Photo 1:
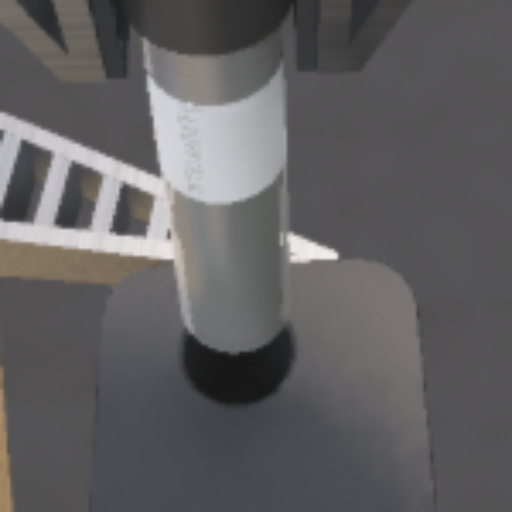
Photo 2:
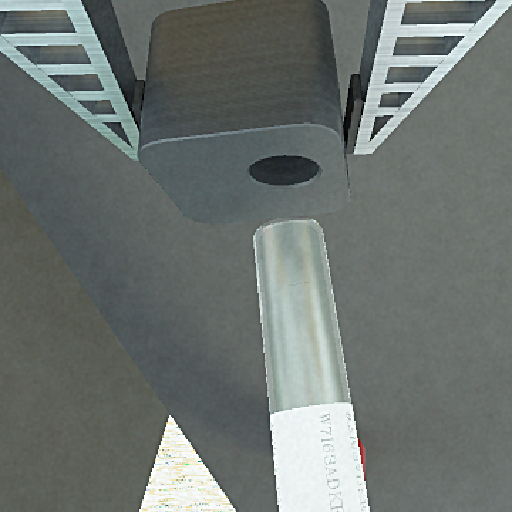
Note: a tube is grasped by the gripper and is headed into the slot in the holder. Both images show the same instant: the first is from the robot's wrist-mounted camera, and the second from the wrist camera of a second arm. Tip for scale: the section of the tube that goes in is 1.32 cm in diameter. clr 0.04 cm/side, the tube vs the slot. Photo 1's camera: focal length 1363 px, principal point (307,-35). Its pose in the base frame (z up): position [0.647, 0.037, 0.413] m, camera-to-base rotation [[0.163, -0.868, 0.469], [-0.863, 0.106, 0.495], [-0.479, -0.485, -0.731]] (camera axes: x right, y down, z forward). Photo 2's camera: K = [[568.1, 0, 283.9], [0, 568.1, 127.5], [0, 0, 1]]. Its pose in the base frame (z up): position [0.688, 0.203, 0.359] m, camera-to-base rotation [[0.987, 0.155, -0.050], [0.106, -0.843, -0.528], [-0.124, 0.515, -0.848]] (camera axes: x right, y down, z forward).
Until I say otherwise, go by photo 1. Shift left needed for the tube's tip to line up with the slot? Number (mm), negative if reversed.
0.3
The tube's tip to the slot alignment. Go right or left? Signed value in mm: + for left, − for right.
0.3
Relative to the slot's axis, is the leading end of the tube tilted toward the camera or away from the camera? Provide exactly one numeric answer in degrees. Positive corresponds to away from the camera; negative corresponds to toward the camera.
-5
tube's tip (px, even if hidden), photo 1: (236,307)
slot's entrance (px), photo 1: (238,349)
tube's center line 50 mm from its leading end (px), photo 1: (211,28)
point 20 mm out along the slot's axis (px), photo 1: (230,276)
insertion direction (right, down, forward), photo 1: [0.00, 0.64, 0.77]
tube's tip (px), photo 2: (287,229)
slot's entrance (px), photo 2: (284,173)
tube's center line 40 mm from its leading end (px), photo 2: (319,474)
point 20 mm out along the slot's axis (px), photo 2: (288,272)
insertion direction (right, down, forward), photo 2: [-0.04, -0.86, 0.52]
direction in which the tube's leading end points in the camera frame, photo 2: [-0.12, -0.84, 0.53]
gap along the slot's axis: 11.7 mm
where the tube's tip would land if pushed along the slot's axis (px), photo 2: (285,173)
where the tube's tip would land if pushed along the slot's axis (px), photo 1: (240,348)
